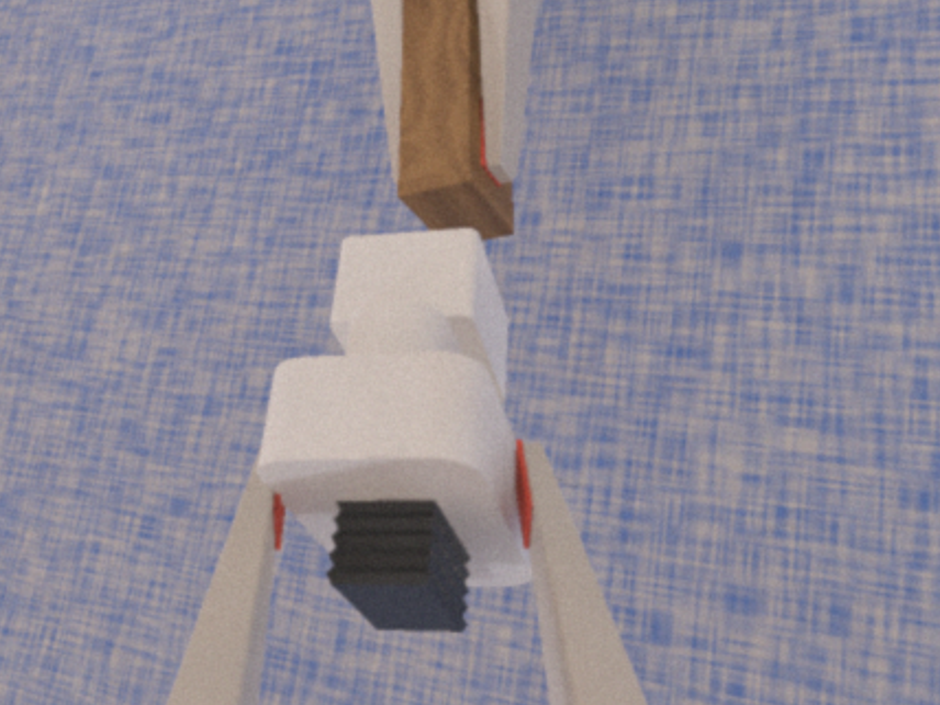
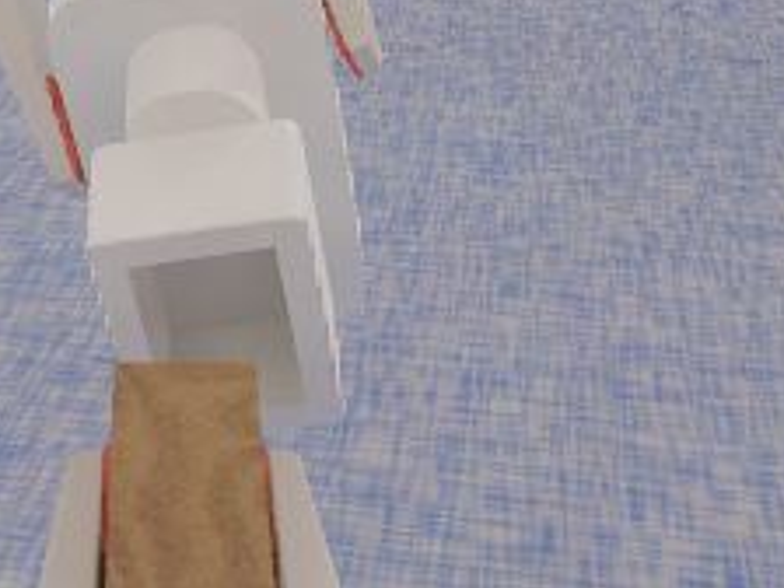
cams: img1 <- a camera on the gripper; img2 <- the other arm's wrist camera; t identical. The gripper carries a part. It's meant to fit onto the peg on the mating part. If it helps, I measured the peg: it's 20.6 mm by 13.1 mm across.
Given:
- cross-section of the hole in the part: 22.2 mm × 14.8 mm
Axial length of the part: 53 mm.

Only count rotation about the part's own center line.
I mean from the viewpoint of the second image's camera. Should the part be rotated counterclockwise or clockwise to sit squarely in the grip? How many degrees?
15° counterclockwise

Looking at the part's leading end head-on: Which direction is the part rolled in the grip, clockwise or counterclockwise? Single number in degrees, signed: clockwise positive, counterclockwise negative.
+15
